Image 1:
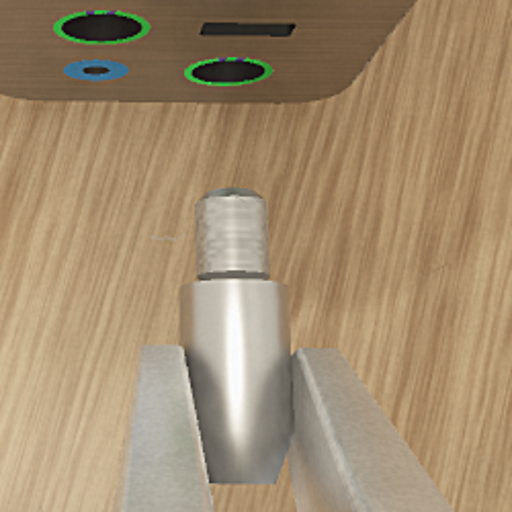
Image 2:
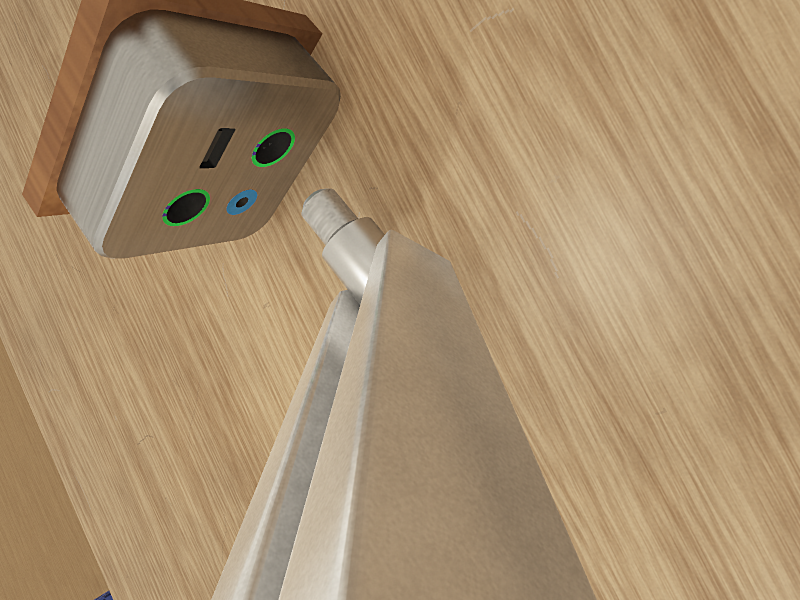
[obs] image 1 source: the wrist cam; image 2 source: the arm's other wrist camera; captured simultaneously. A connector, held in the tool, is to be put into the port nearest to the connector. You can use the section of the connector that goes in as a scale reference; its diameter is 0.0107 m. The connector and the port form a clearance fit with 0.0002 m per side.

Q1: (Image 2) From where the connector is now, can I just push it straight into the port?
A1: Yes. It's lined up and straight, so guide it straight in.
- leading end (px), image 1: (230, 193)
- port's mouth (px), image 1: (228, 72)
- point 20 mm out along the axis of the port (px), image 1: (230, 201)
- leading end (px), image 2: (315, 199)
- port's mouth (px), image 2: (273, 148)
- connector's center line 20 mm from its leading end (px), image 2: (362, 256)
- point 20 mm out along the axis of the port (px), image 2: (317, 202)
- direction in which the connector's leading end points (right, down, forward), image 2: [-0.62, -0.75, 0.24]
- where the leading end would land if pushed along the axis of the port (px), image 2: (273, 148)
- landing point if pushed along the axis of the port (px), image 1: (228, 71)
